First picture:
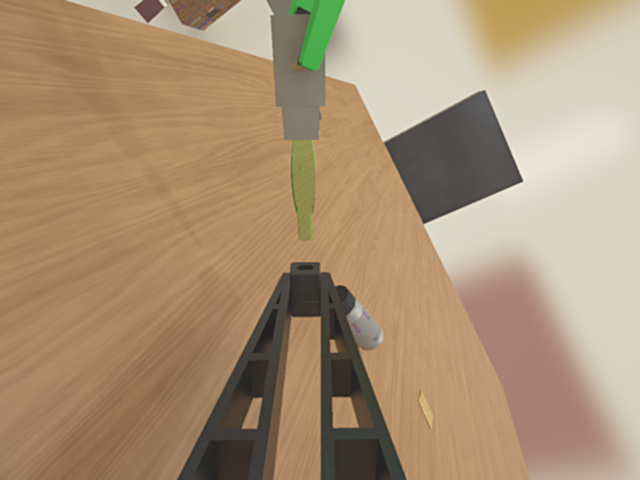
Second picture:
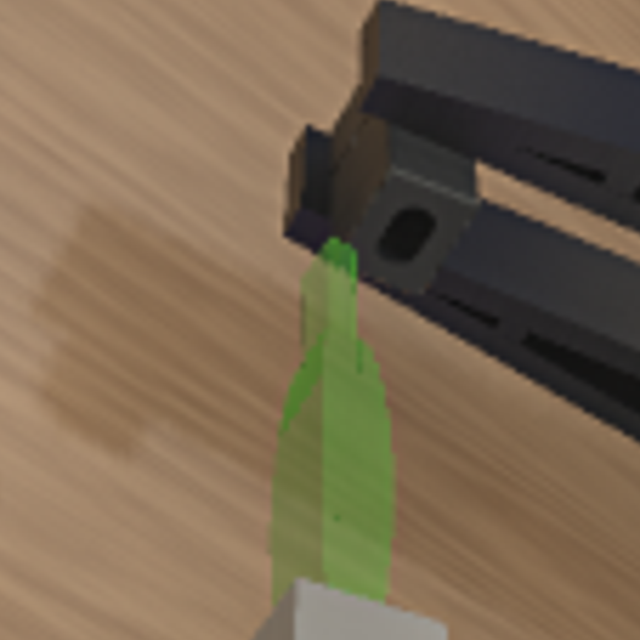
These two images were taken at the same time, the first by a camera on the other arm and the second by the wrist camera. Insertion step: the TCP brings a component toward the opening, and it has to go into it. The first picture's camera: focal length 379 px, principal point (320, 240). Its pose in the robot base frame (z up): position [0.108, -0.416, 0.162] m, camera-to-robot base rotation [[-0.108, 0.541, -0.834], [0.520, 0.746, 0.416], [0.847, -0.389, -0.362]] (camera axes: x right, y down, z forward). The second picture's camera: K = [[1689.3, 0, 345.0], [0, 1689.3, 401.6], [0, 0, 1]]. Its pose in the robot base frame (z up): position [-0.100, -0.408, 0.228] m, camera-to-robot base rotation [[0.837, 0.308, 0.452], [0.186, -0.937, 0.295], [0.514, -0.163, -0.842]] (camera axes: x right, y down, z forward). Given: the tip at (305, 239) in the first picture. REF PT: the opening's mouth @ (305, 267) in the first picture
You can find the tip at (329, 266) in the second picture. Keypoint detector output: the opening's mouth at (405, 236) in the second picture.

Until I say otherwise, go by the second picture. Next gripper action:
Move the component 7 mm right and 4 mm away from the camera. Then guide it straight in.

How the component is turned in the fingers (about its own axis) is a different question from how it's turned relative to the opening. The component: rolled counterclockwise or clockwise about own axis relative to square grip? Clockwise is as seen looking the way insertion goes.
Clockwise
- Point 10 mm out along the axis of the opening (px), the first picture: (304, 247)
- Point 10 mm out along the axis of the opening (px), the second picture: (409, 301)
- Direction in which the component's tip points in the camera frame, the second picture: [-0.01, -0.69, 0.72]
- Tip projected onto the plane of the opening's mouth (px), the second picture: (329, 203)
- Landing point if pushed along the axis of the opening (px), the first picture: (306, 257)
